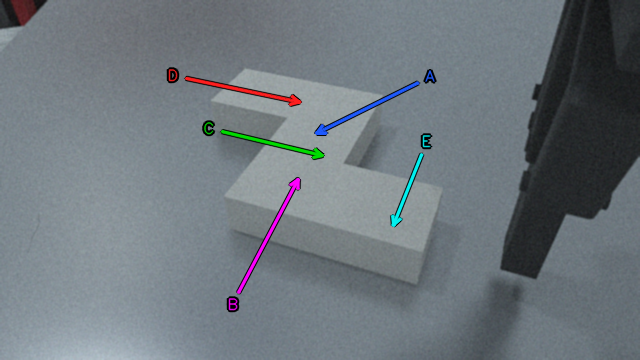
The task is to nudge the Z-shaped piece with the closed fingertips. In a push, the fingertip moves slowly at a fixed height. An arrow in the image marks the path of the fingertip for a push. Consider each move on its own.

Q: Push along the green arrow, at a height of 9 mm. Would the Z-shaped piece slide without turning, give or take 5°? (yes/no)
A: yes

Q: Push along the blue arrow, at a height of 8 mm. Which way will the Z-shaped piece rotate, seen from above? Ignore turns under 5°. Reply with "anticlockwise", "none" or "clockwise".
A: anticlockwise
